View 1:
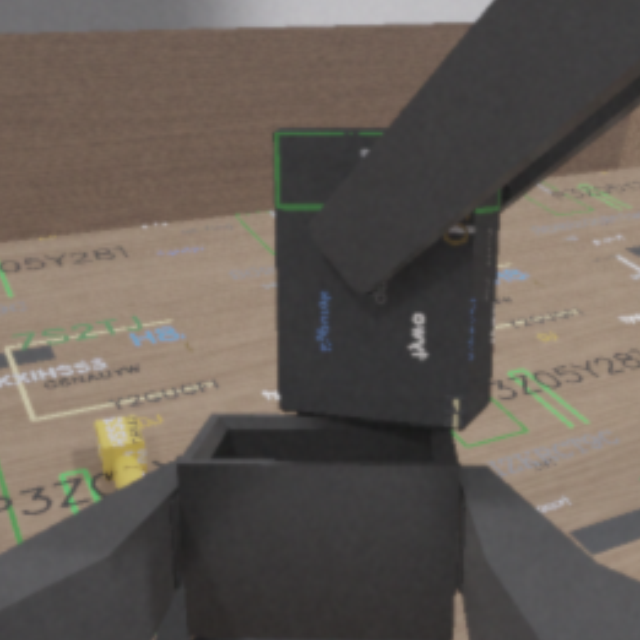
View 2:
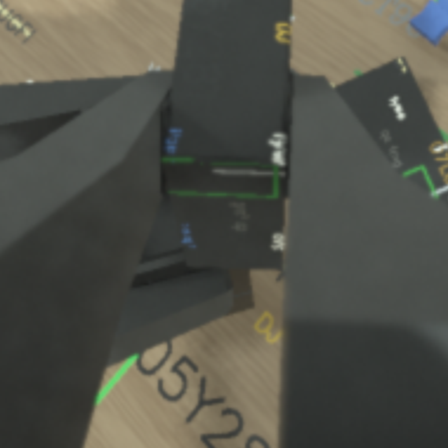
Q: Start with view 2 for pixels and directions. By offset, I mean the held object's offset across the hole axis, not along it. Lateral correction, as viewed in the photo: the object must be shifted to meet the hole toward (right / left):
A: Left

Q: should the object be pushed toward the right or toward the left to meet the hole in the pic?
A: toward the left

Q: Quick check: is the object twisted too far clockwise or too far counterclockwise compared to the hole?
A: clockwise

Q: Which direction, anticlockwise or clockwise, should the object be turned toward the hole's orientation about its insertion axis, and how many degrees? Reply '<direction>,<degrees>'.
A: anticlockwise,19

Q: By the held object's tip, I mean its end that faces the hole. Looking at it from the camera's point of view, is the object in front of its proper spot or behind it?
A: front

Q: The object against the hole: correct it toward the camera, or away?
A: away

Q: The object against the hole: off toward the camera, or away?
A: toward the camera
